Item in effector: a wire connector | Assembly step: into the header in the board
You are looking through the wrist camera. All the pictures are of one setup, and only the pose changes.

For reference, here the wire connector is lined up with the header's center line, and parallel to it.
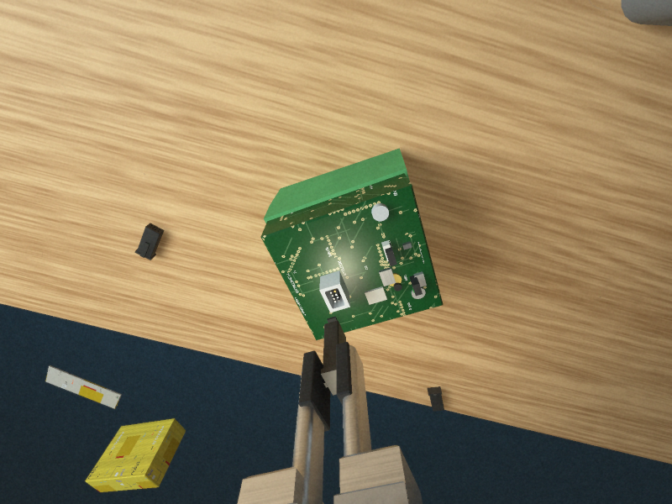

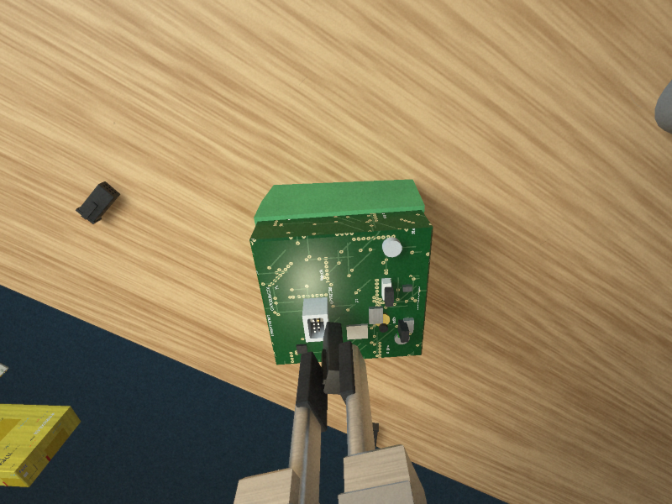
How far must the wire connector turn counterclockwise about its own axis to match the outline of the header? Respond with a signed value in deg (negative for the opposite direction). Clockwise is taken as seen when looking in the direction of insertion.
14
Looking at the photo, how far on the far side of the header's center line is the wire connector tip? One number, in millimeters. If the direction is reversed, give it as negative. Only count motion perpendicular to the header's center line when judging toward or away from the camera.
1.5
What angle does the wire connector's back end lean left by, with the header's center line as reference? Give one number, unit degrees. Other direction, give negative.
-1
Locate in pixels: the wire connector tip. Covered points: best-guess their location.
[331, 331]

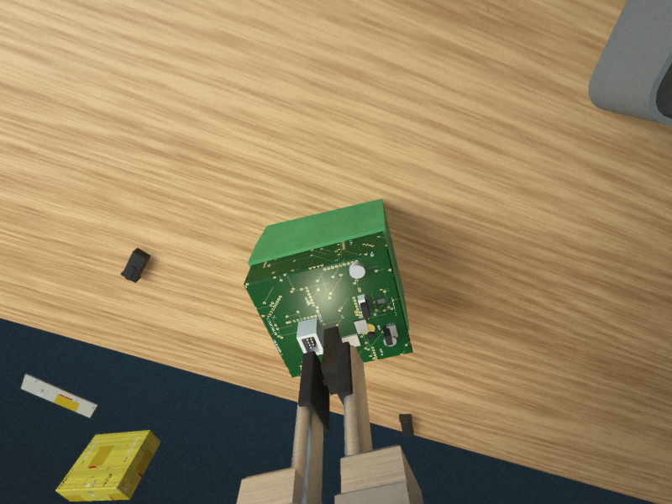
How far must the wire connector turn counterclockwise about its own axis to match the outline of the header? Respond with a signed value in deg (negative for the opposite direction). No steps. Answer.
1
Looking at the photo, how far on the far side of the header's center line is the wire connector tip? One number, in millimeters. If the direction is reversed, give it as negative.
-24.5
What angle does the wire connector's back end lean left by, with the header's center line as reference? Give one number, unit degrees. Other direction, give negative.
0
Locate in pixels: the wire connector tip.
[333, 338]

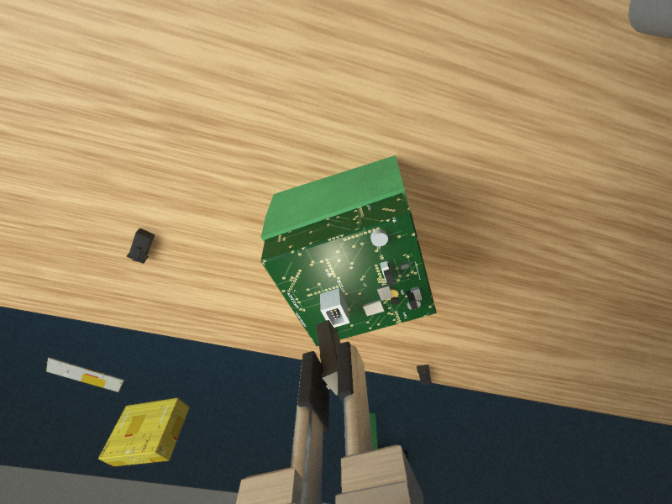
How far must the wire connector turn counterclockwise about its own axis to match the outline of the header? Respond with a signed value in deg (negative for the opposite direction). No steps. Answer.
-4
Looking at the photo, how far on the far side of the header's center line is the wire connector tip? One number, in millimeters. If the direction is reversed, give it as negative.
-16.3
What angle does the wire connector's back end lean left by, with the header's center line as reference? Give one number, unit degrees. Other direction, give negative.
-6
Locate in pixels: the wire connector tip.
[327, 329]

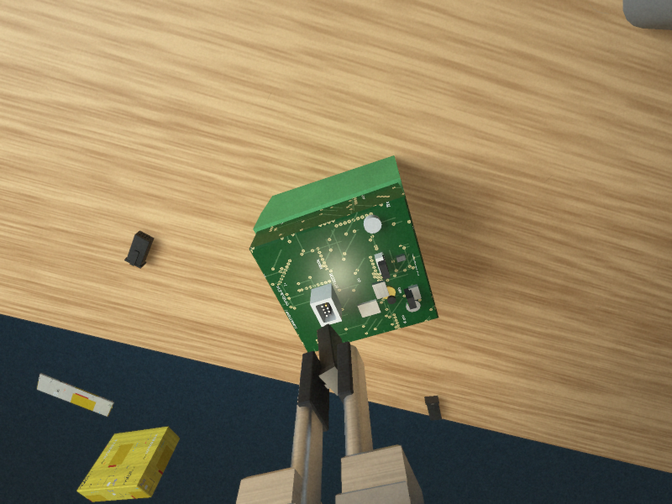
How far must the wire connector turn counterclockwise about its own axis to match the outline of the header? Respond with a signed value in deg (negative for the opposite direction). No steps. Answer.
-12
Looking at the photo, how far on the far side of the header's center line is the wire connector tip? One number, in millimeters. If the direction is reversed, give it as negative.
-0.4
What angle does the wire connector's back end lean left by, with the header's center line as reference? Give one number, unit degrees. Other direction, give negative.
-6
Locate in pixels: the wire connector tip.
[329, 334]

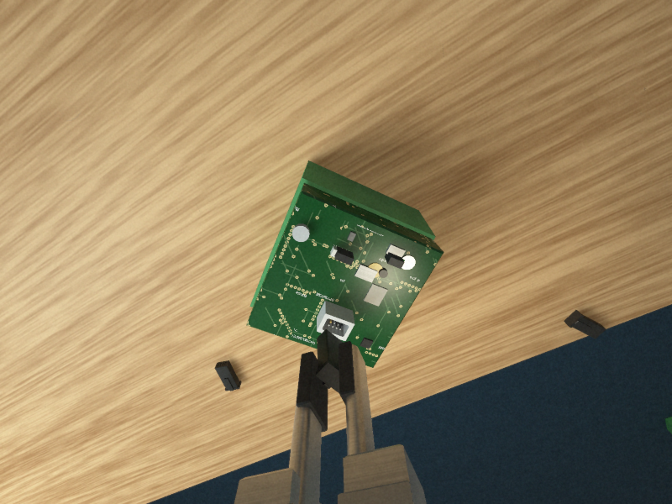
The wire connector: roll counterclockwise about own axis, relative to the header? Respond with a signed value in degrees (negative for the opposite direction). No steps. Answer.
-18
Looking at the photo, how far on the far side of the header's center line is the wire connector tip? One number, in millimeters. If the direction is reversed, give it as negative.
-1.2
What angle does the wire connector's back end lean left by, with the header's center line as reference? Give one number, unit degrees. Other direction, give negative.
-2
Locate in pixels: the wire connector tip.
[330, 340]

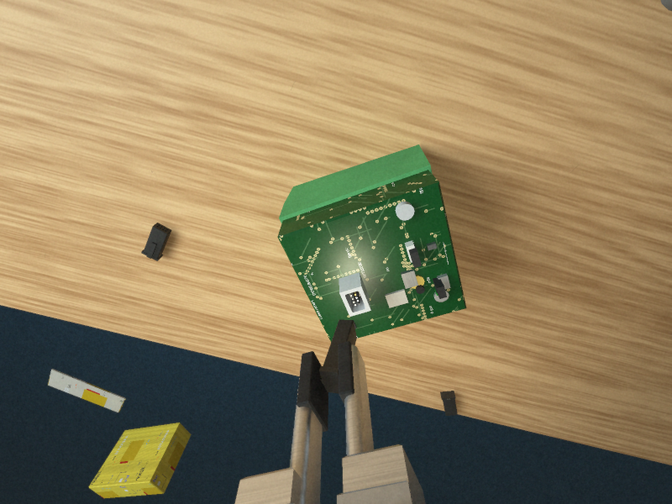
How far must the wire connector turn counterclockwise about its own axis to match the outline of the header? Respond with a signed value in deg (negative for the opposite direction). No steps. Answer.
10
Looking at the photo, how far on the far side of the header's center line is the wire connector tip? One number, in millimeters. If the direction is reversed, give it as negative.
1.5
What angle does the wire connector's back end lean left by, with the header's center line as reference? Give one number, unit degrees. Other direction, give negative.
16
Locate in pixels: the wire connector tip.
[348, 328]
